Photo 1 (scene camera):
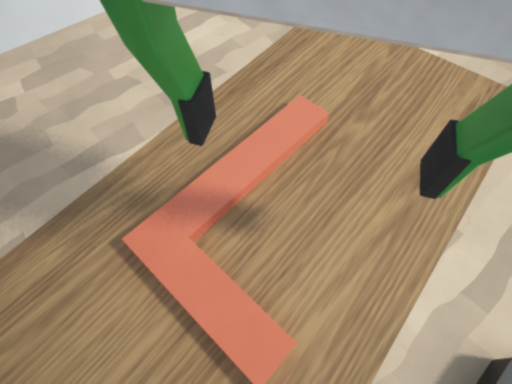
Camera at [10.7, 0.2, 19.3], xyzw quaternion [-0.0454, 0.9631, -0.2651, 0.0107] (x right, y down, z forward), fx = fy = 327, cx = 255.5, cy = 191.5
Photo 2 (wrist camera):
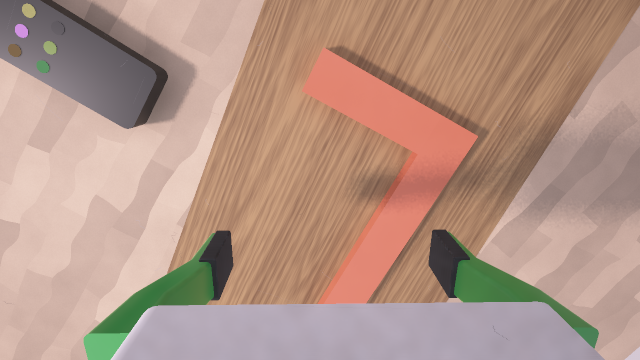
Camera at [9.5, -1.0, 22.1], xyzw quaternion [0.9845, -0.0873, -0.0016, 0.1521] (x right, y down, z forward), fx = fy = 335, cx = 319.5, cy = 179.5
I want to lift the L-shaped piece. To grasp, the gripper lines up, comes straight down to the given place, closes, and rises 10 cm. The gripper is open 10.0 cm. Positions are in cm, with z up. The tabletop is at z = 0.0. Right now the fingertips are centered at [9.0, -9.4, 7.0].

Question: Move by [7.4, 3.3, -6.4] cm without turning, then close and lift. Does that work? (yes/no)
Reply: yes

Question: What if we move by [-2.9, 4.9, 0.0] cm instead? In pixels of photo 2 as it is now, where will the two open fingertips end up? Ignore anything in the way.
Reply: [144, 165] and [360, 165]

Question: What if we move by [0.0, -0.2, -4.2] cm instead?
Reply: [248, 218] and [407, 217]

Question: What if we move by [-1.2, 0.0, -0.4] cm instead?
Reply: [210, 249] and [403, 247]

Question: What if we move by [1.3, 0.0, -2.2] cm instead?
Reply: [263, 225] and [439, 224]

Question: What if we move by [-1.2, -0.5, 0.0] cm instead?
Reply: [212, 261] and [407, 260]

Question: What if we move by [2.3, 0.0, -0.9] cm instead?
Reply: [278, 233] and [466, 232]

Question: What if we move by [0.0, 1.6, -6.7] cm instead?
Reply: [248, 179] and [395, 178]

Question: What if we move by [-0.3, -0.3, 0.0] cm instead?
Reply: [228, 254] and [424, 253]
